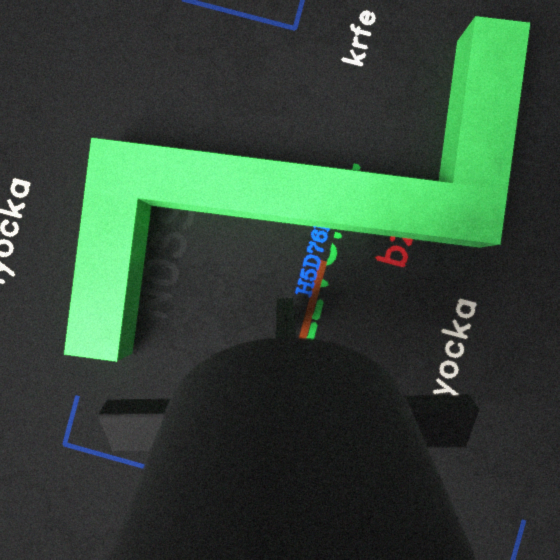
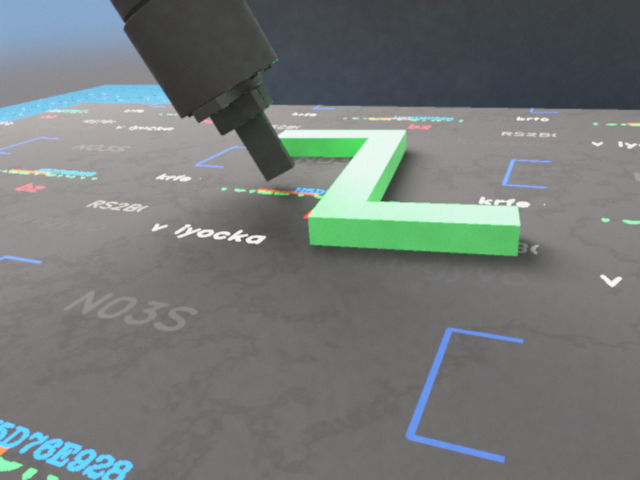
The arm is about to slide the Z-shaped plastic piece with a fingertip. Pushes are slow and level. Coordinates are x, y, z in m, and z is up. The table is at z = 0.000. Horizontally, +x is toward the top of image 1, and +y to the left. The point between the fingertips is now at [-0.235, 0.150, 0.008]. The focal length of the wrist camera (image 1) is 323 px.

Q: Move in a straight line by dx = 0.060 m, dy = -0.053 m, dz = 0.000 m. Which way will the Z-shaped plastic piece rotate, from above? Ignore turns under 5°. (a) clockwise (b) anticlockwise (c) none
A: b

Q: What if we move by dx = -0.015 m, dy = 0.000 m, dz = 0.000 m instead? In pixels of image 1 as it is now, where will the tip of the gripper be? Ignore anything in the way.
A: [285, 354]
